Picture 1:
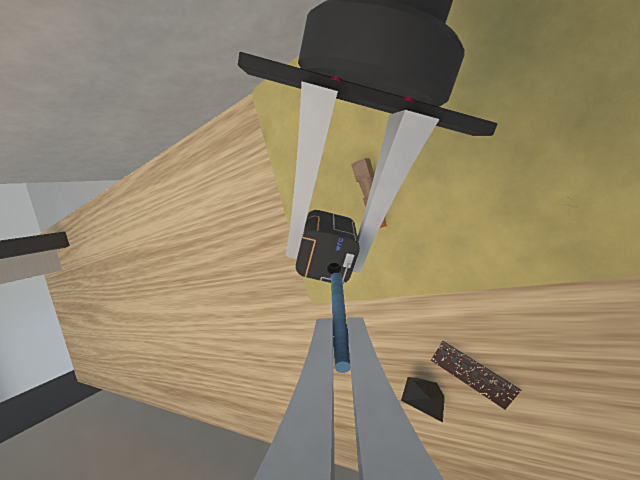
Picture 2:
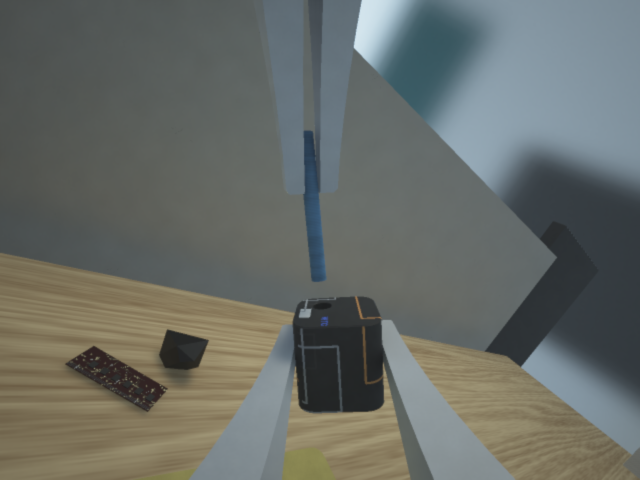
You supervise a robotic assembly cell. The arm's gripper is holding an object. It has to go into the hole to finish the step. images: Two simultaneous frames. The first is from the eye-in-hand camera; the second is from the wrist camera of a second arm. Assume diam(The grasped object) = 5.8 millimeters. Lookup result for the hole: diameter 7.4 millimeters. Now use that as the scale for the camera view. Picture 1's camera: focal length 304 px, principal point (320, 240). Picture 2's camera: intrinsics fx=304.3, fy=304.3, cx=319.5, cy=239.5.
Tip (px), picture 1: (336, 277)
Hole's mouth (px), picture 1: (334, 268)
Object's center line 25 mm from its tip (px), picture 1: (338, 310)
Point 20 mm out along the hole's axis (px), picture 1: (334, 290)
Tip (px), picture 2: (319, 279)
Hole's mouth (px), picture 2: (322, 305)
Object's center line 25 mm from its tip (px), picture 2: (312, 214)
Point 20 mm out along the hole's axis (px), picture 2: (319, 255)
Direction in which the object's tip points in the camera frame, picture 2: [0.09, 0.99, 0.11]
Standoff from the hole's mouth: 11 mm
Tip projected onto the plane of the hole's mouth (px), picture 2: (320, 307)
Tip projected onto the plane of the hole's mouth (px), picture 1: (335, 266)

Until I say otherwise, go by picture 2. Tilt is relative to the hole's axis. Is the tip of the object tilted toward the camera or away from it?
toward

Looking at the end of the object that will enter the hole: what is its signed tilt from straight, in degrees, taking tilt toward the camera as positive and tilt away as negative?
2°

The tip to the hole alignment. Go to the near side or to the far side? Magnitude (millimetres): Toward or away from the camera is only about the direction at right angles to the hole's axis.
2 mm to the far side

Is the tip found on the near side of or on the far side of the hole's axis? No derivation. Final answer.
Near side

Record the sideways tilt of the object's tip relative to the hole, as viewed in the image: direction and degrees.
Right, 2°
